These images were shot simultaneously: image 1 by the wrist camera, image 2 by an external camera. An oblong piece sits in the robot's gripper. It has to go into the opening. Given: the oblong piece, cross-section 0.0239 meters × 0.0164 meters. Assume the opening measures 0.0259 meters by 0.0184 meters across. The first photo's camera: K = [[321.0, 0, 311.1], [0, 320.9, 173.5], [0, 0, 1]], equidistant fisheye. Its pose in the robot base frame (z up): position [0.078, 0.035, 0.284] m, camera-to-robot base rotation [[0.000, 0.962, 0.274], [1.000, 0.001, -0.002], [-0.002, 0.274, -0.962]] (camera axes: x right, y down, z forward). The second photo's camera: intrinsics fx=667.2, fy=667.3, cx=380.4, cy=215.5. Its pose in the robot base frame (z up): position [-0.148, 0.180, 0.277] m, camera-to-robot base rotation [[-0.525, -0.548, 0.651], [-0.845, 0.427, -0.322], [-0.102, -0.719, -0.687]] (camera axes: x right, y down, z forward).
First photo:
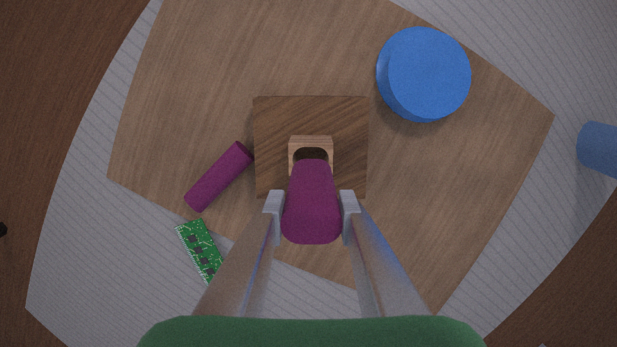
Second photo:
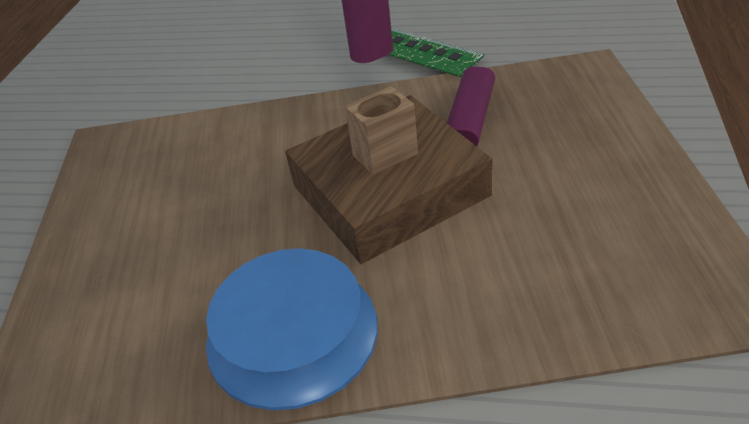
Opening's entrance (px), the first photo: (310, 159)
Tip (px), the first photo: (311, 172)
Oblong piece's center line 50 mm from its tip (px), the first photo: (311, 201)
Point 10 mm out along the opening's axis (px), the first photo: (310, 163)
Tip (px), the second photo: (371, 52)
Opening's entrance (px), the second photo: (379, 105)
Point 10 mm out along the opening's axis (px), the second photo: (377, 89)
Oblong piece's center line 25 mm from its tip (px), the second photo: (366, 7)
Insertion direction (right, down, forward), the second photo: [0.10, 0.72, 0.69]
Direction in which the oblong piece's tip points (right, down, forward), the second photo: [0.10, 0.72, 0.69]
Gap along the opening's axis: 33.7 mm
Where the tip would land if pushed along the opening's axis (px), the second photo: (378, 105)
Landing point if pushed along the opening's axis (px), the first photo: (311, 159)
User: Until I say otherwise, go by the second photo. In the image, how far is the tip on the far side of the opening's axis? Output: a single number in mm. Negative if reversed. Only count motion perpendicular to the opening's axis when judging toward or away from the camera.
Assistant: -0.6
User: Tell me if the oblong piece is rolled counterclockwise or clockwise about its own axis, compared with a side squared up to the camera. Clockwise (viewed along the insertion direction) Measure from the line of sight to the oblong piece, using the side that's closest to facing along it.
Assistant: Counterclockwise
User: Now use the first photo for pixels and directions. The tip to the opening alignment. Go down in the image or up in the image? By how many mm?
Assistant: Down, 0.3 mm
